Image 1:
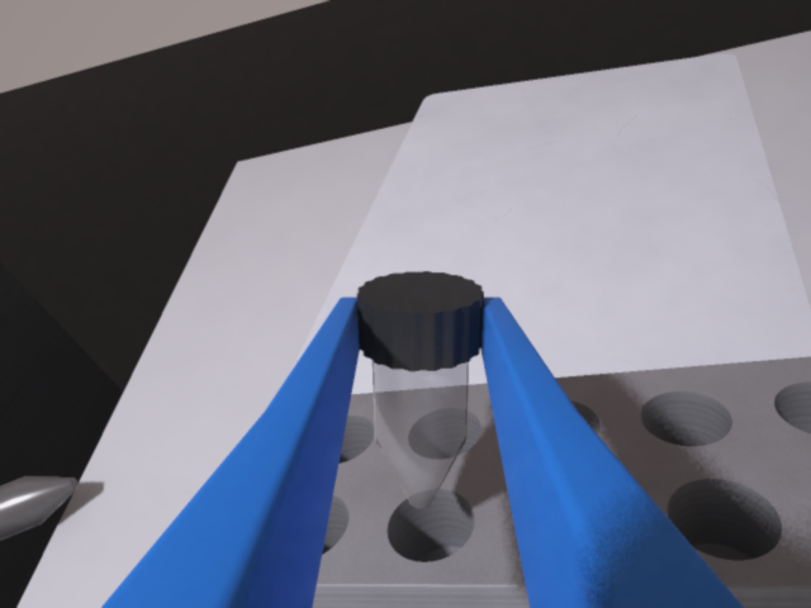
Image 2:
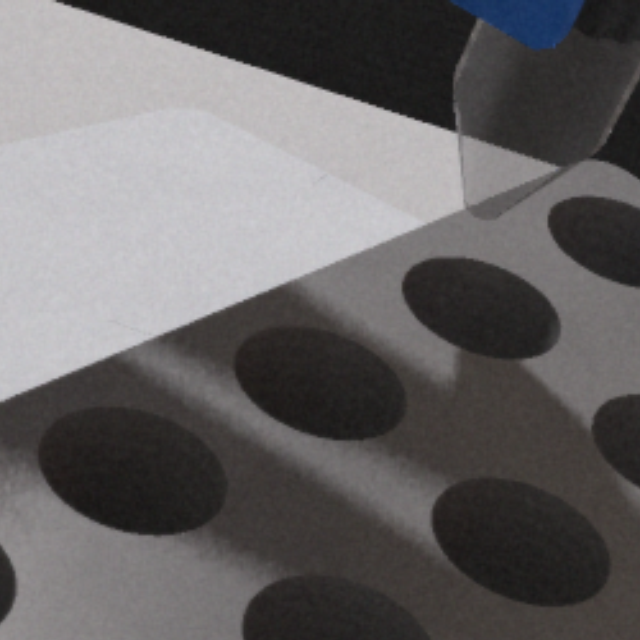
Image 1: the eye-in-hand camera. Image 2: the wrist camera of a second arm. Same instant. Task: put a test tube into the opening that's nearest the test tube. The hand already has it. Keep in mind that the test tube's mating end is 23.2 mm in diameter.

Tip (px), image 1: (420,501)
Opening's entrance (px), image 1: (430,523)
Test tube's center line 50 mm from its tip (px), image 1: (420,327)
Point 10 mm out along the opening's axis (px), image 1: (423,498)
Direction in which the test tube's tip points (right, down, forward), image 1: [0.01, 0.94, 0.35]
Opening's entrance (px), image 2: (481,307)
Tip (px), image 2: (482,205)
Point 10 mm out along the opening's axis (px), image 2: (504,252)
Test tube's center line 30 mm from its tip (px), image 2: (555,53)
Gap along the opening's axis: 15.1 mm
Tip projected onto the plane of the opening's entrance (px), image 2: (449,288)
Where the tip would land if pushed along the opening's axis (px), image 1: (432,539)
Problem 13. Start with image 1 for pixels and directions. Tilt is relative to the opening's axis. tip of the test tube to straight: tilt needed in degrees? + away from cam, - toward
+5°
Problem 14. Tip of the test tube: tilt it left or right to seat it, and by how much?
Right by 13°
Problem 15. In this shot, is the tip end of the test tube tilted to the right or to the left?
It's tilted to the left.
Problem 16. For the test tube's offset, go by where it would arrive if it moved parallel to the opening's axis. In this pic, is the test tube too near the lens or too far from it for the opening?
Too near
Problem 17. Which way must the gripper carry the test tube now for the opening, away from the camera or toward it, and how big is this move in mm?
Away from the camera, 5.7 mm.
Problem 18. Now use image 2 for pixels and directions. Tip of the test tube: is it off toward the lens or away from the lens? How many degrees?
Away from the lens, 14°
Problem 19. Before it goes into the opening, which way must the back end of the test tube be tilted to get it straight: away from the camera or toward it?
The back end must be tilted 14° away from the camera.
